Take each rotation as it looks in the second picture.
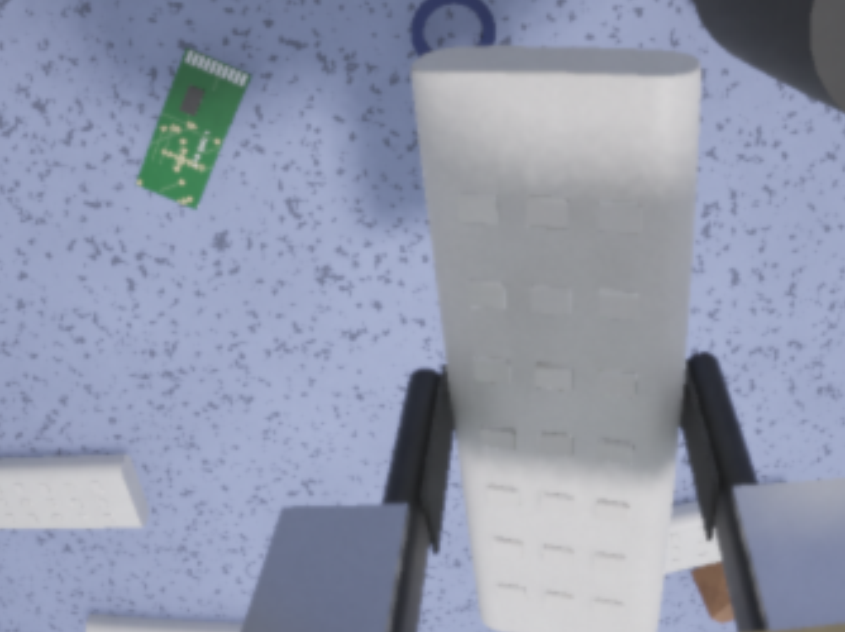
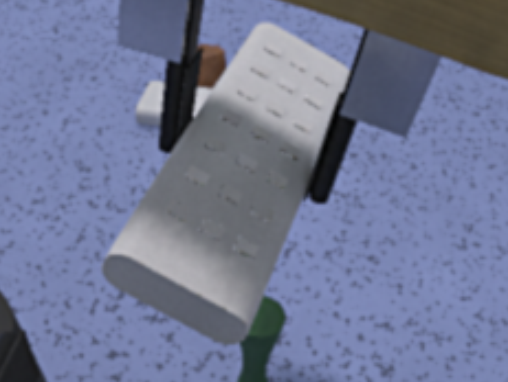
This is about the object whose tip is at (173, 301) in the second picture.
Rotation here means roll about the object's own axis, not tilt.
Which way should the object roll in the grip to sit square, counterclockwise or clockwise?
counterclockwise
